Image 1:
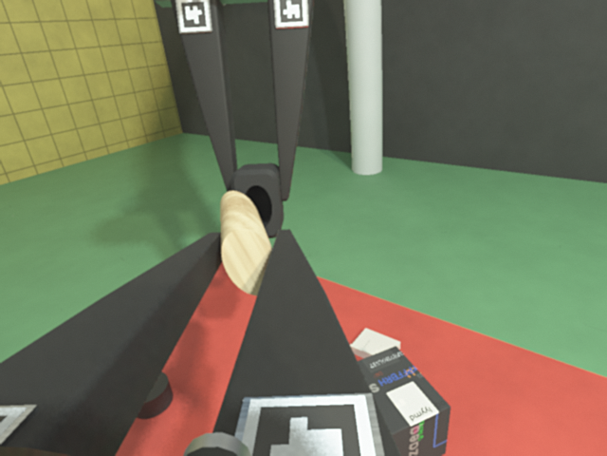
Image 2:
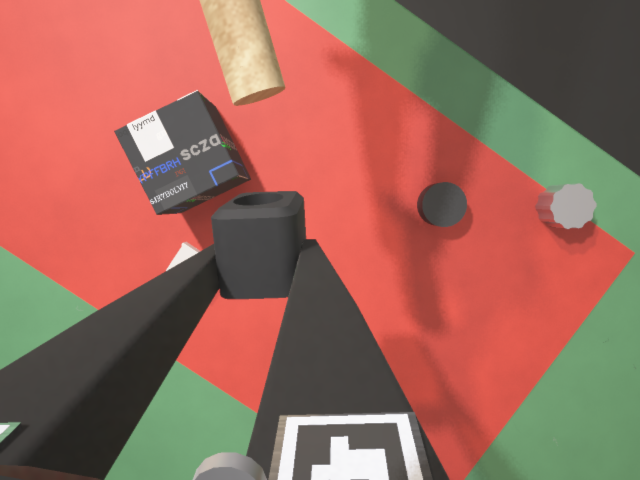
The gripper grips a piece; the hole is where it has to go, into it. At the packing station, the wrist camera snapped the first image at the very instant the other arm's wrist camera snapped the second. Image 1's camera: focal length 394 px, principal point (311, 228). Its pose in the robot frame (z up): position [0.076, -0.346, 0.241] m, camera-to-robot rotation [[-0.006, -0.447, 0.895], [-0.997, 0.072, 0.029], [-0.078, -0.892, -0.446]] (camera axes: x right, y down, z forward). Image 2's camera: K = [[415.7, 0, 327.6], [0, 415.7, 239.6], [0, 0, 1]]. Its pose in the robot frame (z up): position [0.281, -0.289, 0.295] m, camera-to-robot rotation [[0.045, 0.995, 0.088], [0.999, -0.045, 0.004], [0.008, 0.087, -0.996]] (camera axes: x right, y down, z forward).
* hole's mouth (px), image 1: (257, 207)
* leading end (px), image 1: (240, 215)
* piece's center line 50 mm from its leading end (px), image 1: (247, 248)
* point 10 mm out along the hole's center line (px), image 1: (255, 212)
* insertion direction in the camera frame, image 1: [0.01, -0.29, 0.96]
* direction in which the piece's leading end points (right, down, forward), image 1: [-0.22, -0.27, 0.94]
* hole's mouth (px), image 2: (258, 198)
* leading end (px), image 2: (259, 96)
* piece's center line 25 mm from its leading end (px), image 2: (232, 9)
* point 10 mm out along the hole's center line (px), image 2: (256, 168)
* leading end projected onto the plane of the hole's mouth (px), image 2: (267, 200)
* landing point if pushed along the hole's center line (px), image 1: (250, 200)
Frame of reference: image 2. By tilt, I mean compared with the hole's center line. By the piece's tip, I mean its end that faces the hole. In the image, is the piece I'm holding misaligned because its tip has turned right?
Yes
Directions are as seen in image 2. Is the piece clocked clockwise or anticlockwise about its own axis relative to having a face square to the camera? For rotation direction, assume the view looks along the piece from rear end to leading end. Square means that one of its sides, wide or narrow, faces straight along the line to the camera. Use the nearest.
anticlockwise
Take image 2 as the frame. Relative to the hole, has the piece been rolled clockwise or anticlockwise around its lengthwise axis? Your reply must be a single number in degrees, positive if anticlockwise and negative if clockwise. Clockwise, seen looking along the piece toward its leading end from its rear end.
23
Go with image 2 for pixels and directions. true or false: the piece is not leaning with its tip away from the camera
true
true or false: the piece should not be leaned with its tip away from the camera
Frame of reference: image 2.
false
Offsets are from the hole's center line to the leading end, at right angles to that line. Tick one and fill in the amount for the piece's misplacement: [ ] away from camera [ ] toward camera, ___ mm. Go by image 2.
Toward camera, 5.0 mm
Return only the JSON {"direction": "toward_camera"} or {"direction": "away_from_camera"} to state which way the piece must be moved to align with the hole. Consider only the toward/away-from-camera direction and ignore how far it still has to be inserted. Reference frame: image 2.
{"direction": "away_from_camera"}
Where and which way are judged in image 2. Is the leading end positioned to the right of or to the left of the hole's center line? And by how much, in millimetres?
right, 2.7 mm
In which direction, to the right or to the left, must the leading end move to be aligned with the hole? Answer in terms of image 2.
left
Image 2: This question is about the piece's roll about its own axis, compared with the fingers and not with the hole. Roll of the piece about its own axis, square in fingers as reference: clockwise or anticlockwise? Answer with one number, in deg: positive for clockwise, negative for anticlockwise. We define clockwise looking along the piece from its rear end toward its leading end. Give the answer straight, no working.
-23
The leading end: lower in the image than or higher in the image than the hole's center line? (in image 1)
higher
